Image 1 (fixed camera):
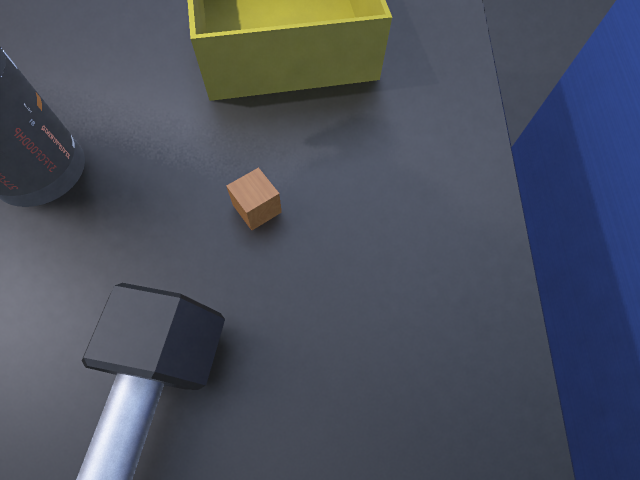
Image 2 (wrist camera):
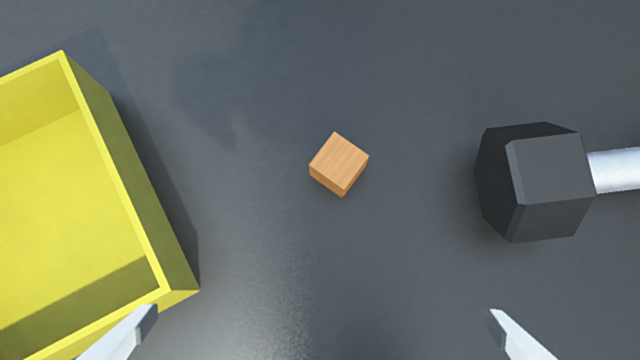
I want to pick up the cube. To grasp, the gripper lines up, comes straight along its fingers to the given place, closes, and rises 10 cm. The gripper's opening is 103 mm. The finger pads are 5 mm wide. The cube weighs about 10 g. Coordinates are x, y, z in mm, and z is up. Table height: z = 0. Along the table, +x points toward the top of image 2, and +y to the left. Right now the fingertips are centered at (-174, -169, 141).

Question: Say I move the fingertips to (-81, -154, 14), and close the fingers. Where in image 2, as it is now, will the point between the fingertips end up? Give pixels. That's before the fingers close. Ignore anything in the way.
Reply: (295, 146)

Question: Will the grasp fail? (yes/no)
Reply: yes
